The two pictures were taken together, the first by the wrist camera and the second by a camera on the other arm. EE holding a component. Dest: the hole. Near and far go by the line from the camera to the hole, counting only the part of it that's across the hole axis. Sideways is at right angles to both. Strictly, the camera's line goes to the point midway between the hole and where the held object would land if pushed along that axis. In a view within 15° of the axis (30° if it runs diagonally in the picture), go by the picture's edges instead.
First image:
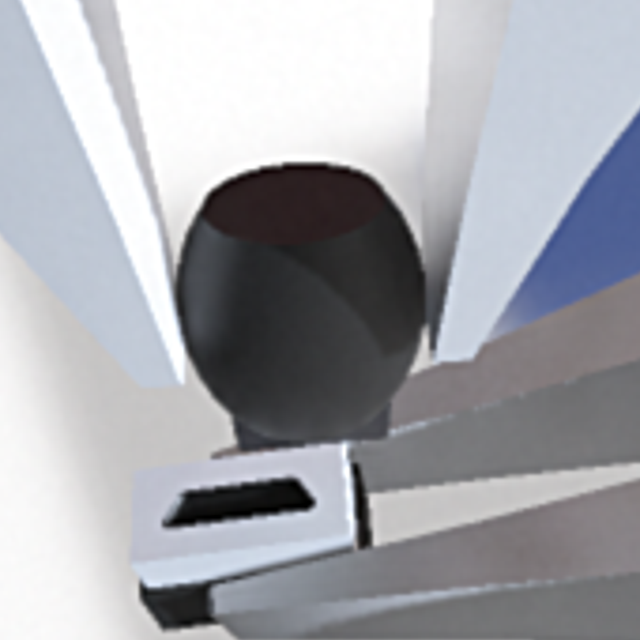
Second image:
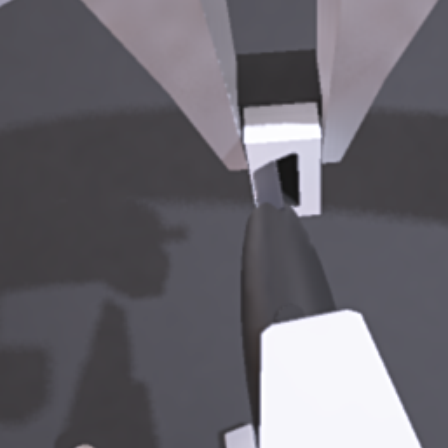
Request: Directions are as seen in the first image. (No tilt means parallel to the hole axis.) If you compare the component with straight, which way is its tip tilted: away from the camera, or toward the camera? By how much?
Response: Away from the camera, 7 degrees
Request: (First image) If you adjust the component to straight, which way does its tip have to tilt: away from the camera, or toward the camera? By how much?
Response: Toward the camera, 7 degrees
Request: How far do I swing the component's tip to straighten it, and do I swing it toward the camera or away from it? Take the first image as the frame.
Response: 7°, toward the camera
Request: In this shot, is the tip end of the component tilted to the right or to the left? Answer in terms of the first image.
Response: It's tilted to the left.
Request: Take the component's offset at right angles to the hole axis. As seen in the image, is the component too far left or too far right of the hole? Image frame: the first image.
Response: Too far right
